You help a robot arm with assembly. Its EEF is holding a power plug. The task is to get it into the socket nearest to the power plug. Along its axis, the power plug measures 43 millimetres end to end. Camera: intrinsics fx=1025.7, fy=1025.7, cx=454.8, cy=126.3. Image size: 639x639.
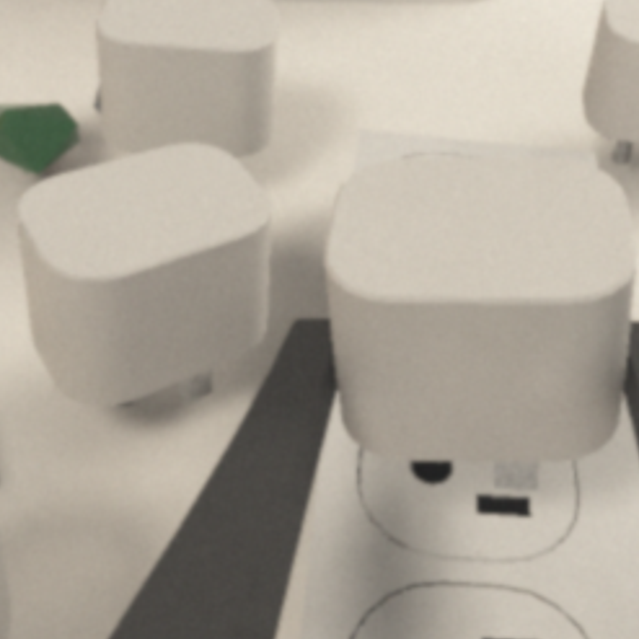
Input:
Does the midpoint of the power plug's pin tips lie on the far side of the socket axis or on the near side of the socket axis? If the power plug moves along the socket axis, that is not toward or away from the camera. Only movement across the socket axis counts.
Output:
Near side
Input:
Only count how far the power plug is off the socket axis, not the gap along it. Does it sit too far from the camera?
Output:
No.
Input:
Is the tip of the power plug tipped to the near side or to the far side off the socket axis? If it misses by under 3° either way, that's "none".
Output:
none
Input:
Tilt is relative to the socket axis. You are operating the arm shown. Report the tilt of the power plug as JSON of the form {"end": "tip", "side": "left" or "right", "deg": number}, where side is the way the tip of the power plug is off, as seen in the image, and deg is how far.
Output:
{"end": "tip", "side": "right", "deg": 8}
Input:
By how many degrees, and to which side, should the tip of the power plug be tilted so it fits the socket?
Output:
8° to the left
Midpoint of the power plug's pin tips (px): (479, 450)
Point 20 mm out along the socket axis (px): (487, 379)
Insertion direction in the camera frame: [-0.13, 0.84, 0.53]
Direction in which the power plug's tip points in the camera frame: [0.01, 0.84, 0.54]
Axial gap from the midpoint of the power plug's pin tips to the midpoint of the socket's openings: 9.1 mm
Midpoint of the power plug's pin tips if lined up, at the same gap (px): (476, 429)
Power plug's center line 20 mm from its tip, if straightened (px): (500, 354)
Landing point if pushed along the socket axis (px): (471, 490)
